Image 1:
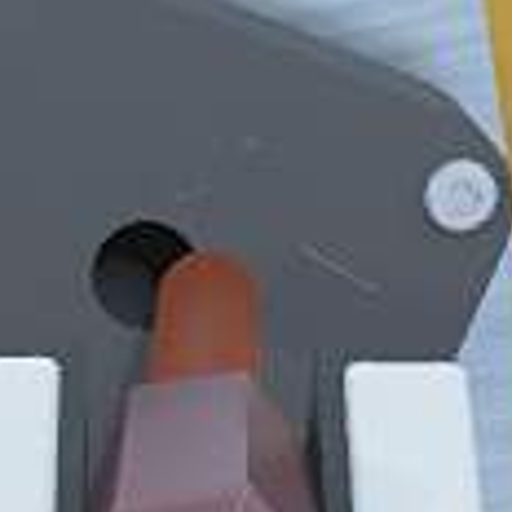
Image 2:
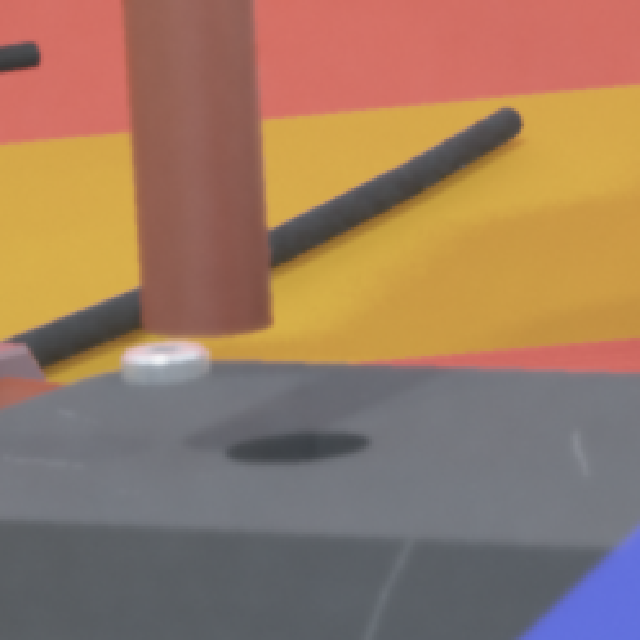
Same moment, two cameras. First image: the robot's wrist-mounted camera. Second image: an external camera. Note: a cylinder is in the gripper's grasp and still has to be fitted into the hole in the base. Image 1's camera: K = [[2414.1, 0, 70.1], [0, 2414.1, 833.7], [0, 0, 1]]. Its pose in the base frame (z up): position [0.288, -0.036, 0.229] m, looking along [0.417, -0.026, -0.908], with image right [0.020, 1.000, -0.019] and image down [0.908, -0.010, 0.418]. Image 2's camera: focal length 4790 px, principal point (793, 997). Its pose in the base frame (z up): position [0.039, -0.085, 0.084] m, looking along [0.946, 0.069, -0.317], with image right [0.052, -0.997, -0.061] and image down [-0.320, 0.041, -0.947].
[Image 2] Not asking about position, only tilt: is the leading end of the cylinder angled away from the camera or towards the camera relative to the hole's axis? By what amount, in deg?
0°
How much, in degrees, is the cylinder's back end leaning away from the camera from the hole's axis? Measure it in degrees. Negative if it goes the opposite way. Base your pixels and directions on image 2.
0
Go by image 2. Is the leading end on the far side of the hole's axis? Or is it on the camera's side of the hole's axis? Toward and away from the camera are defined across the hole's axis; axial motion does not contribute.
far side
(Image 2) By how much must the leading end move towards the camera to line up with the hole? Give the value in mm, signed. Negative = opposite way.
1
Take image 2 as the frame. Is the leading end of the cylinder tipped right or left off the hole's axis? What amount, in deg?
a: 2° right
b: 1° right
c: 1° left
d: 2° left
d
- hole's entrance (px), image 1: (145, 276)
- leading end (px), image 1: (207, 300)
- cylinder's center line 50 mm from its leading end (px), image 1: (201, 472)
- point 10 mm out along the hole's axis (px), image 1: (146, 301)
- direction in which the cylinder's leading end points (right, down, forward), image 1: [0.06, -0.42, 0.91]
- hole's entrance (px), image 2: (297, 447)
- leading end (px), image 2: (208, 326)
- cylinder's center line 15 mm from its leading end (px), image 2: (193, 82)
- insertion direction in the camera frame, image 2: [0.06, 0.95, 0.32]
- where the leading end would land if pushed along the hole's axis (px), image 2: (220, 450)
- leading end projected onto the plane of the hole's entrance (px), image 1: (204, 280)
